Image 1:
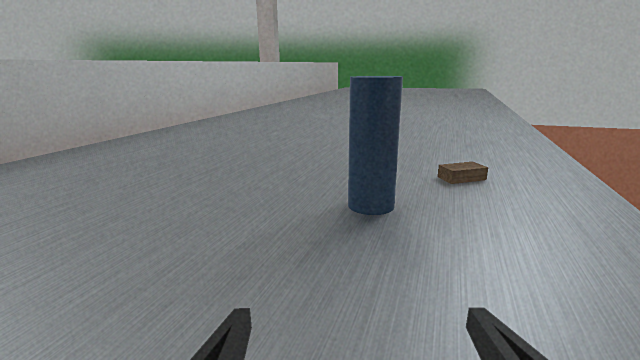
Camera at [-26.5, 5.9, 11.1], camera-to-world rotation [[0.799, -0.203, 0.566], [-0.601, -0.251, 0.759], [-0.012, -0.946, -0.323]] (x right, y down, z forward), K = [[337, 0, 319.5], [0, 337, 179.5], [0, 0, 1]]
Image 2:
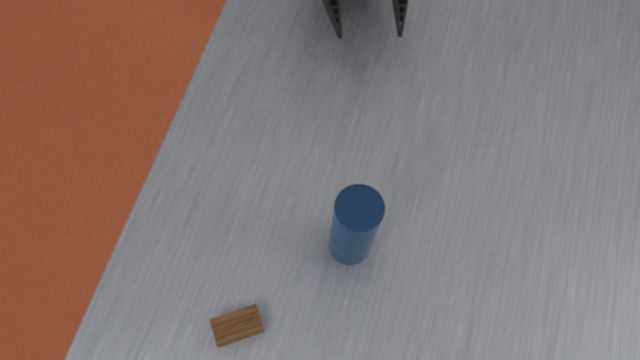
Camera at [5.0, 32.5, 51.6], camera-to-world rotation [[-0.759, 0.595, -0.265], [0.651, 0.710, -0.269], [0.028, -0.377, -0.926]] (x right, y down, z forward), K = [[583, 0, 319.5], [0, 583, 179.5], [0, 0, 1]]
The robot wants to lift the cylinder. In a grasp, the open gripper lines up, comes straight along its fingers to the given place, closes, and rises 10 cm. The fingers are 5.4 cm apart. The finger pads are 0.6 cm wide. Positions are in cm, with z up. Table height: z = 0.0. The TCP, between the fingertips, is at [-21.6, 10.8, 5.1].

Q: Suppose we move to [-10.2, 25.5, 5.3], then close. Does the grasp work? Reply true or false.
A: false

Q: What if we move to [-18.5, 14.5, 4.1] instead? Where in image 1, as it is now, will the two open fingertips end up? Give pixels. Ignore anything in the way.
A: [284, 252] and [421, 252]
